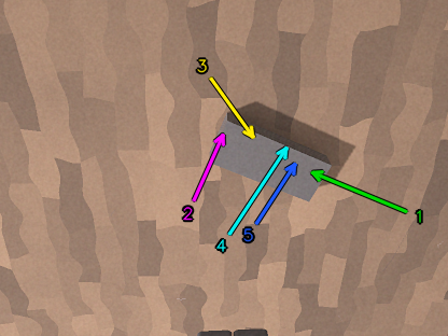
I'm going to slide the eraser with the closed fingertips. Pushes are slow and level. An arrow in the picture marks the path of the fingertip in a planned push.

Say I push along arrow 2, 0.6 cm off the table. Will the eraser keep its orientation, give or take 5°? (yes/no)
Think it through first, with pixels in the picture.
The push goes from (194, 200) to (222, 135).
In the picture, it goes mostly up.
The center of mass is at (269, 158).
The push's line passes left of the center of mass.
Pushing up, left of the center of mass, turns it clockwise.
Answer: no
